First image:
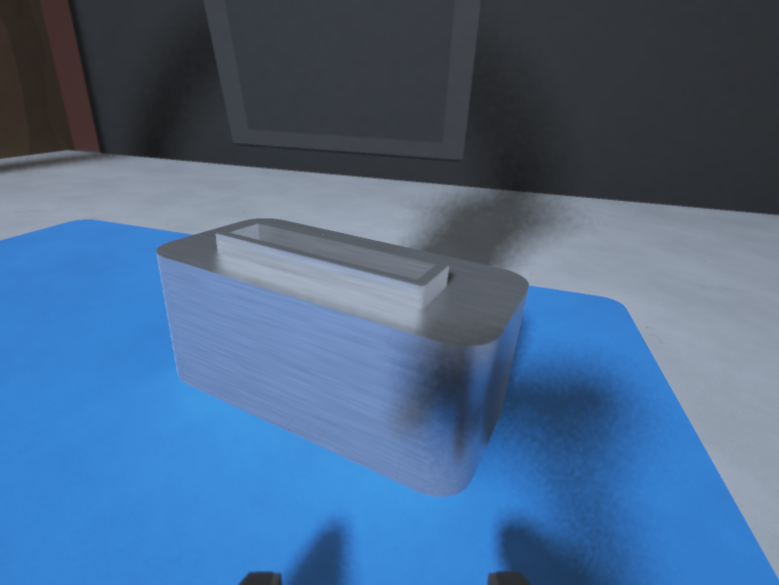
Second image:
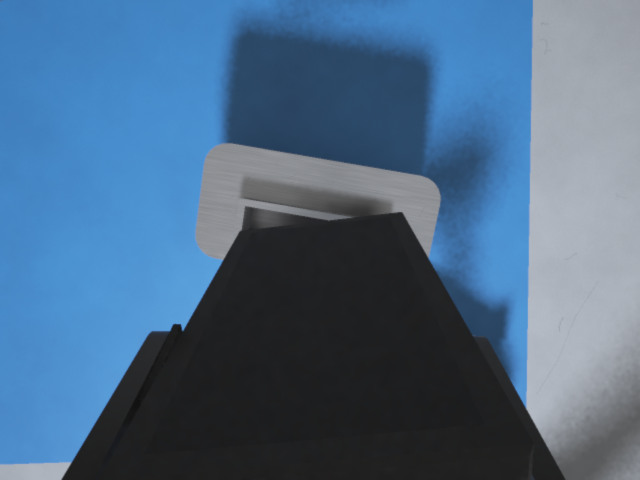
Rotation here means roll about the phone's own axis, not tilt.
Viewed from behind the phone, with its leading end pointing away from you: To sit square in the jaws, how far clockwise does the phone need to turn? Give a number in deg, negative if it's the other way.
8.3
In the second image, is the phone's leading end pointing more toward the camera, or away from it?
Away
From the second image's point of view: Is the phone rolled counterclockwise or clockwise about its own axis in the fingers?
Counterclockwise
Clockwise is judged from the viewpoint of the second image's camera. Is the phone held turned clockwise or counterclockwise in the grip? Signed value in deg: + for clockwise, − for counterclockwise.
-8.3
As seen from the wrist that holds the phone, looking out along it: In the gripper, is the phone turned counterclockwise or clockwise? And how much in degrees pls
8.3° counterclockwise
